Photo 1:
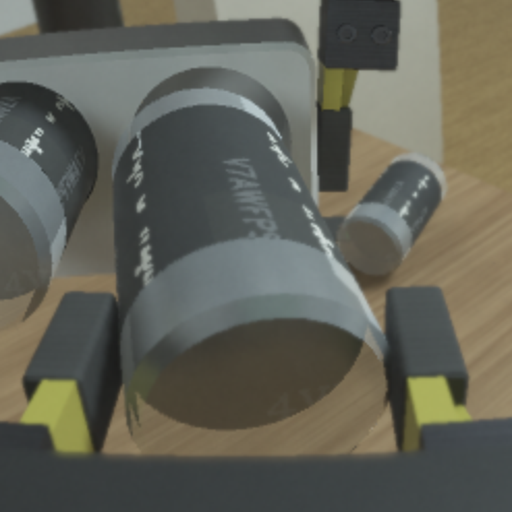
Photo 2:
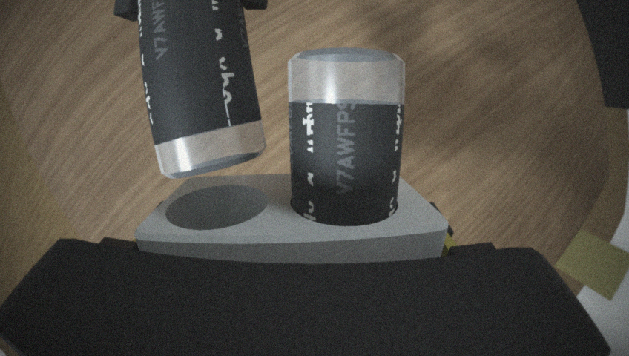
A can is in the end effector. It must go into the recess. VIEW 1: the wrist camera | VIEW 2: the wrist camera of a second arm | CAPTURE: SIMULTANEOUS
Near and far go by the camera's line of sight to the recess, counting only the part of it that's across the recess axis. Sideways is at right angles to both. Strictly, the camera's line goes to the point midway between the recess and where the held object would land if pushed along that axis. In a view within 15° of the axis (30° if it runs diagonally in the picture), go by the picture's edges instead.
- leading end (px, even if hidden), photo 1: (198, 165)
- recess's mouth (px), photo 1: (210, 145)
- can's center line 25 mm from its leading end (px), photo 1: (214, 227)
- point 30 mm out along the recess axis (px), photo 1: (205, 200)
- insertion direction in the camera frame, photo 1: [-0.12, -0.42, 0.90]
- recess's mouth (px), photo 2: (216, 203)
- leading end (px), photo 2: (215, 164)
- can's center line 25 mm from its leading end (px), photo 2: (200, 89)
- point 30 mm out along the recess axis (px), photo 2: (206, 117)
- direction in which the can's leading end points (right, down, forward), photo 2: [0.17, 0.96, 0.24]
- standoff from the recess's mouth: 15 mm
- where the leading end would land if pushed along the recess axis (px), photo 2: (220, 204)
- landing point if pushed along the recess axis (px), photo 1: (201, 141)

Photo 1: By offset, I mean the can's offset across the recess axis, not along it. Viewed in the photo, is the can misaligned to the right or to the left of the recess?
Left

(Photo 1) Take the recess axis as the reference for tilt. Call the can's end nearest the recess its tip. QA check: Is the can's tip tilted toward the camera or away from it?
The tip is tilted 4° toward the camera.

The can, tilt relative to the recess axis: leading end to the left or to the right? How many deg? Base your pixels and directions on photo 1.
10 degrees left

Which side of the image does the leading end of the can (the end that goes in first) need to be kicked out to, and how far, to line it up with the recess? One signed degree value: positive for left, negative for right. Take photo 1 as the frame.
-10°

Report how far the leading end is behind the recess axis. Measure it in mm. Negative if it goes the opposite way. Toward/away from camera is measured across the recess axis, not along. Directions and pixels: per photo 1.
-1

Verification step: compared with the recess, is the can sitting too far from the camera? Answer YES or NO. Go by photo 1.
NO

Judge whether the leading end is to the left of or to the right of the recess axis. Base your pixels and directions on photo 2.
right

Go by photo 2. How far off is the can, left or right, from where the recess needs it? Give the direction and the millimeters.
1 mm right

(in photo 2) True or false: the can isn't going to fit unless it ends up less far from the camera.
False

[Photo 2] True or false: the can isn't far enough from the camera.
True
